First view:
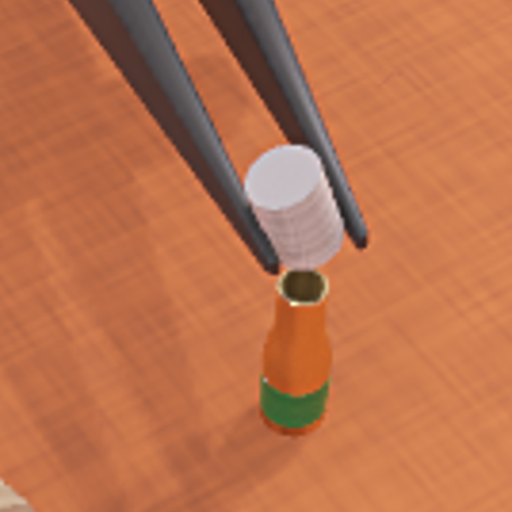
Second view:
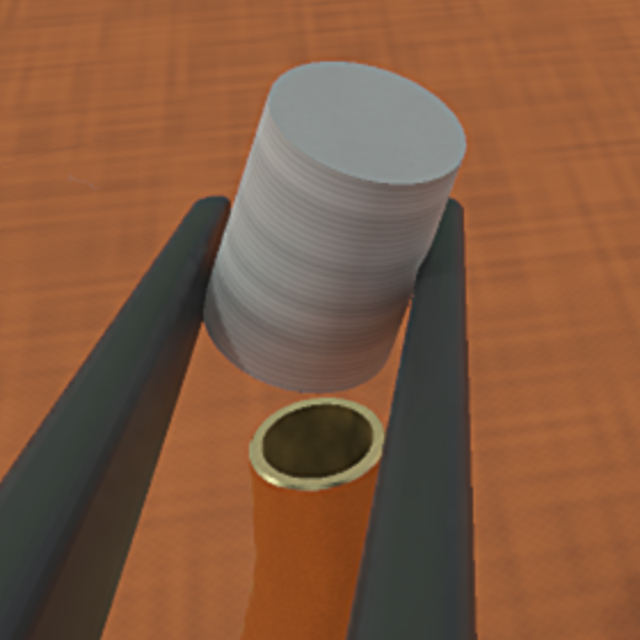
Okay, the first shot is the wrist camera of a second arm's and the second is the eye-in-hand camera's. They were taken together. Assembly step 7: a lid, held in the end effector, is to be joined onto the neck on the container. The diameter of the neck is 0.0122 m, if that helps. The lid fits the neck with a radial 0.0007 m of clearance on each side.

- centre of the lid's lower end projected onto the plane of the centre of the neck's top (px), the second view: (304, 451)
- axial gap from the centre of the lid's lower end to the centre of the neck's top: 13 mm
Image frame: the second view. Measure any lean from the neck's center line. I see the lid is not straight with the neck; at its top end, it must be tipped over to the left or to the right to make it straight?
It must be tipped to the left.
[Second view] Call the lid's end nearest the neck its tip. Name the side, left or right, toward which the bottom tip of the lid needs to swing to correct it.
right
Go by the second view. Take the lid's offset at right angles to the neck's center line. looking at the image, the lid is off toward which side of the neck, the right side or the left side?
the left side
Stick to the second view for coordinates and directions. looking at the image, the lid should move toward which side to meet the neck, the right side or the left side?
the right side
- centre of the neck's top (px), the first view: (303, 285)
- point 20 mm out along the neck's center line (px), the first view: (308, 223)
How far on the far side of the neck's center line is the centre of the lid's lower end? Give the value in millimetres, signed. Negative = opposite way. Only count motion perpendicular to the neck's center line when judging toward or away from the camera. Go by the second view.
-1
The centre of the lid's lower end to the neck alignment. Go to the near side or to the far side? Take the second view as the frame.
far side
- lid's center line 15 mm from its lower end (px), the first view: (290, 196)
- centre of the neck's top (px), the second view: (317, 440)
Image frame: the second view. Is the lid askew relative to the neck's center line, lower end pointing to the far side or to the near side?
far side
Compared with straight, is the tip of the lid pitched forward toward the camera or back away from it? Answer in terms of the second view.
The tip is pitched back away from the camera.
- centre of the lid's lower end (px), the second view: (298, 325)
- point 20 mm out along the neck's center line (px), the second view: (308, 245)
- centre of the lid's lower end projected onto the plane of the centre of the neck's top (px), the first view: (304, 279)
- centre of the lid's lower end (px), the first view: (308, 239)
